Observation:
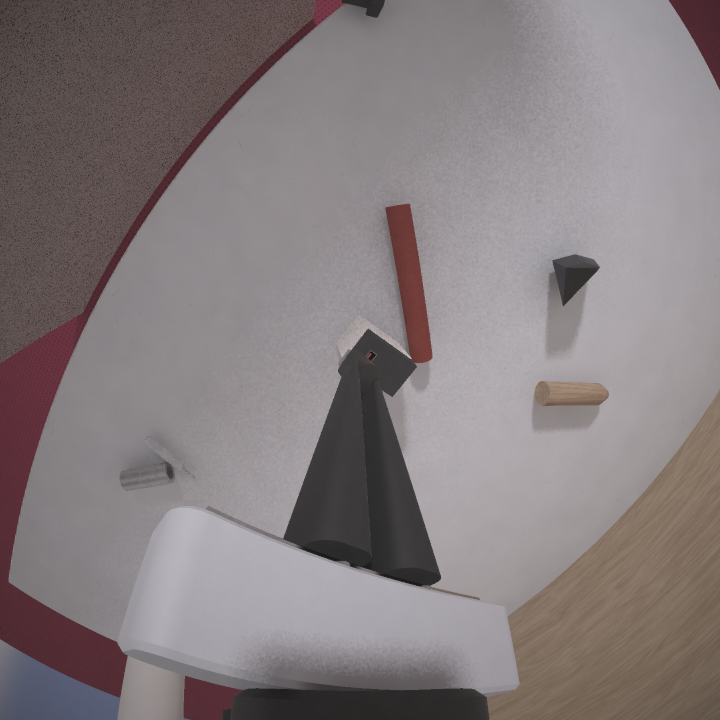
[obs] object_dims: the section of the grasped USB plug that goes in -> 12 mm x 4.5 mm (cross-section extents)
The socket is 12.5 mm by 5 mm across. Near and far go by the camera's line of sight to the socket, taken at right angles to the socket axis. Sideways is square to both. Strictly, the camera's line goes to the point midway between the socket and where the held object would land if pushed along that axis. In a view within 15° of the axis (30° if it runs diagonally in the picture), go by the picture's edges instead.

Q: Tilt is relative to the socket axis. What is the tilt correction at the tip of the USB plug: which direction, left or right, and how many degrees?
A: Right, 7.6°
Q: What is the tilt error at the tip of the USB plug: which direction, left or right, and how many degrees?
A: Left, 7.6°
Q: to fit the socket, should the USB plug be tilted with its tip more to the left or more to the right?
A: right
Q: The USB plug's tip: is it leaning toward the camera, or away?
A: away
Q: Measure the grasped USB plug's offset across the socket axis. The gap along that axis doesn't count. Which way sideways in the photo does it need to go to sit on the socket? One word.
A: right
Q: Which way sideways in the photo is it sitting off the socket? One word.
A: left
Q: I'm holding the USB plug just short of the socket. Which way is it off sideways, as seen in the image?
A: Left.
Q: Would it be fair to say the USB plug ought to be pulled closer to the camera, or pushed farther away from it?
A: pushed
